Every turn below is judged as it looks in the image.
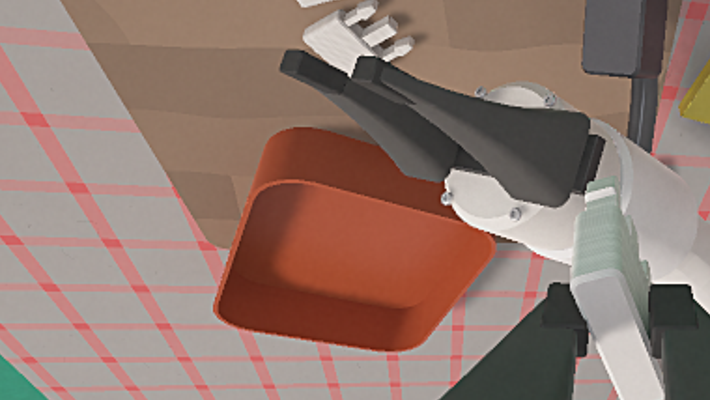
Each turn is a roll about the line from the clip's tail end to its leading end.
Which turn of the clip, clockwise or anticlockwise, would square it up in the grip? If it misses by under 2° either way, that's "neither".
Clockwise
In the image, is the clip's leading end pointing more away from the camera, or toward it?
Away
